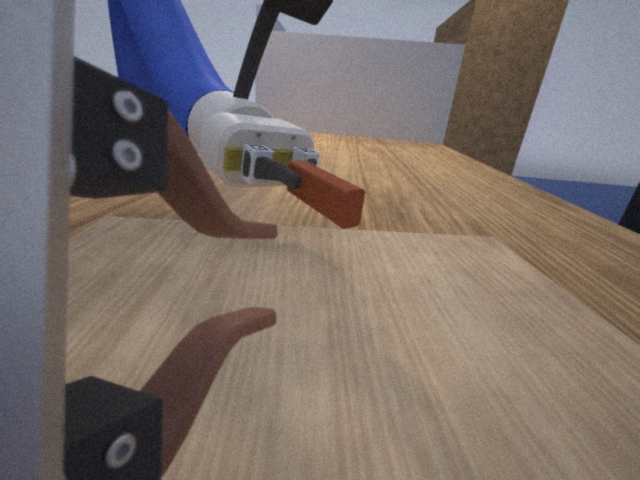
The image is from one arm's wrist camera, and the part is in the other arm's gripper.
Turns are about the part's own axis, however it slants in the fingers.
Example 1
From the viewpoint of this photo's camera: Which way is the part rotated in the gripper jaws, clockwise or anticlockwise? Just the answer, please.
anticlockwise
